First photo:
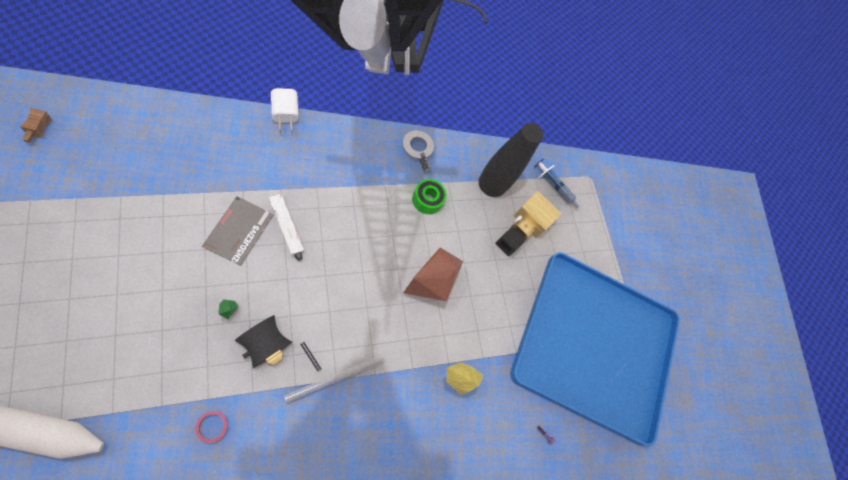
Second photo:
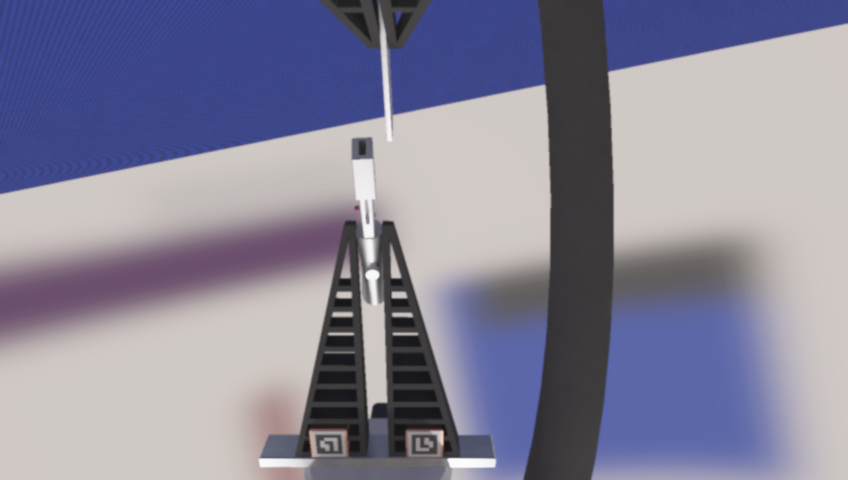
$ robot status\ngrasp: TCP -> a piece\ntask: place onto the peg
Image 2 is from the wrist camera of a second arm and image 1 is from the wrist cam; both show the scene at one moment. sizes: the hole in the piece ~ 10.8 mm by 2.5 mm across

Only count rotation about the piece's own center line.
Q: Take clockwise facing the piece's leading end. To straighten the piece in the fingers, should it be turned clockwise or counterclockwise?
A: Clockwise

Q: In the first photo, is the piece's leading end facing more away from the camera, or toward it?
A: Away

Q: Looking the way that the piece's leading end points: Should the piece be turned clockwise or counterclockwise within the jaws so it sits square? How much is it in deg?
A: Counterclockwise, 6 degrees

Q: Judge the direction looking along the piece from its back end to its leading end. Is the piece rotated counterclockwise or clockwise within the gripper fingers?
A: Clockwise
